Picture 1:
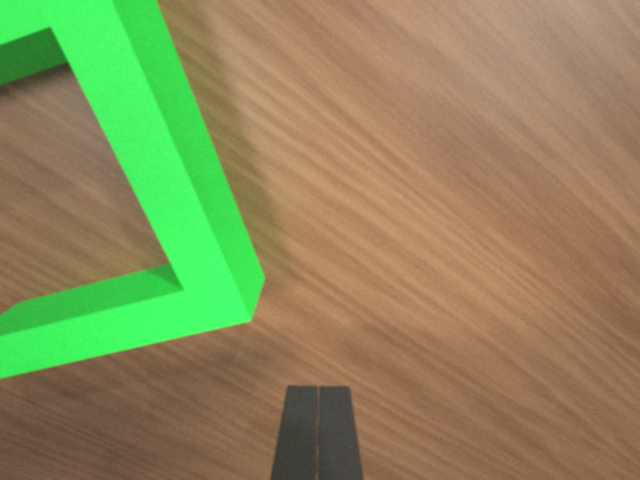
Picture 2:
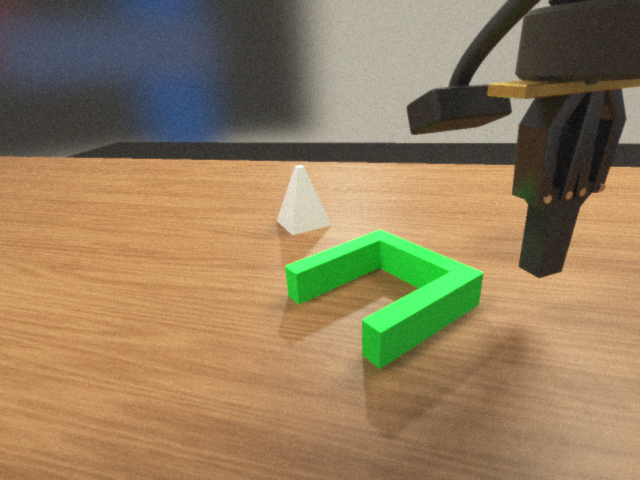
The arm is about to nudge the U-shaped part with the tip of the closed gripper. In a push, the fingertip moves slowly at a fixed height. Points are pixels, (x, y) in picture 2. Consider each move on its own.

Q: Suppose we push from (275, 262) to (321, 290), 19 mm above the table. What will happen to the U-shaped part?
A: It slides, and turns counterclockwise by about 25° (seen from above).

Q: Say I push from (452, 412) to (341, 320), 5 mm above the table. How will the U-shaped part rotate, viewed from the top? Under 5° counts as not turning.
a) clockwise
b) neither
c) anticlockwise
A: a

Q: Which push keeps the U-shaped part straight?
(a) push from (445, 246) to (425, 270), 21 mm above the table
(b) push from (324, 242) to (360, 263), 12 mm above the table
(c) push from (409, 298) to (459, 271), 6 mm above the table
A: (b)

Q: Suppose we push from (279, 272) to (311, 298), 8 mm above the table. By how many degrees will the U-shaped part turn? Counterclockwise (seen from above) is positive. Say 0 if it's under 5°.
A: 19

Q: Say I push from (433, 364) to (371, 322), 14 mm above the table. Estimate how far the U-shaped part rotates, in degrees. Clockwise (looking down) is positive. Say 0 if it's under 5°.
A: 17

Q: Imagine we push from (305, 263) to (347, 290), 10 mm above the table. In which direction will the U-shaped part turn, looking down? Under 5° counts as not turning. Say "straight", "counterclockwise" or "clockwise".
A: counterclockwise
